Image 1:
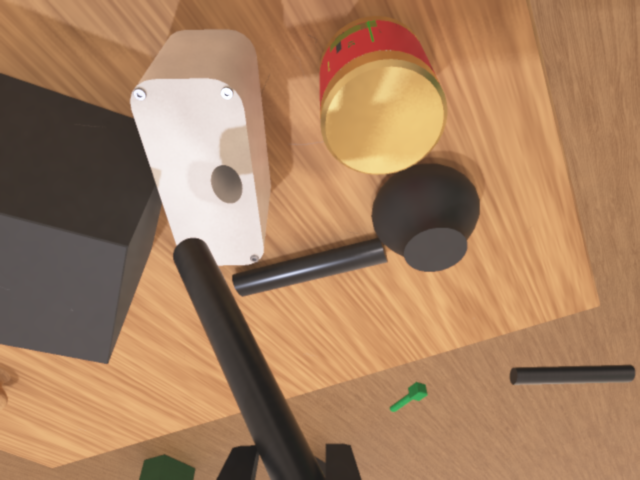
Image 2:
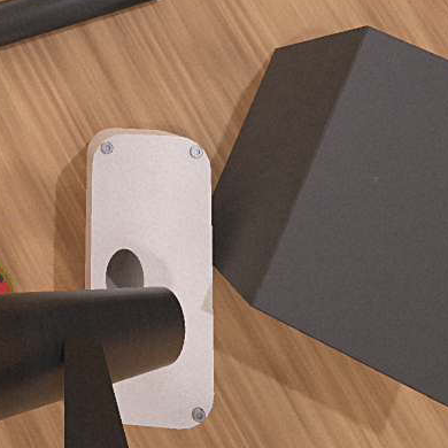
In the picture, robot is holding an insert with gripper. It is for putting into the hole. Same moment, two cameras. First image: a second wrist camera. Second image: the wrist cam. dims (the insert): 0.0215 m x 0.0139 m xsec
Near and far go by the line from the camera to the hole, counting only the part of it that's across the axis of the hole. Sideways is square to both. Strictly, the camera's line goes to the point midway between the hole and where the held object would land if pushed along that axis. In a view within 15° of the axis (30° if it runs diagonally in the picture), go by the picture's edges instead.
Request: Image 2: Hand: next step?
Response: Tilt the insert's tail end 22° right and 23° away from the camera, pivoting on its tip. Move the insert 6 mm left and 3 mm toward the camera. Then push it straight in.
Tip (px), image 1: [191, 255]
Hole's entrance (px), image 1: [226, 185]
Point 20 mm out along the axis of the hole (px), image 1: [220, 213]
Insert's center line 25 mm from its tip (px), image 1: [216, 307]
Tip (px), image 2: [162, 325]
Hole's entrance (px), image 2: [124, 279]
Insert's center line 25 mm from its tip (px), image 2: [129, 331]
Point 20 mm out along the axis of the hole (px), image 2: [130, 295]
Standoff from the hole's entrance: 45 mm
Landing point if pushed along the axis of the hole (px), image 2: [143, 282]
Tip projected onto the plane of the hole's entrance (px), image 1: [211, 184]
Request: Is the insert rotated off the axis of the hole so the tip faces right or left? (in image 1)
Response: Left
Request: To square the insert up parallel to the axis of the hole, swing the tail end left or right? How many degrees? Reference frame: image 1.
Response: 31° left
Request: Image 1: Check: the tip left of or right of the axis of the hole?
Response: Left
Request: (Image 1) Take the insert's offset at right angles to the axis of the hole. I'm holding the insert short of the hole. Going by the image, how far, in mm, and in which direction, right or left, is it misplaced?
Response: 7 mm, left
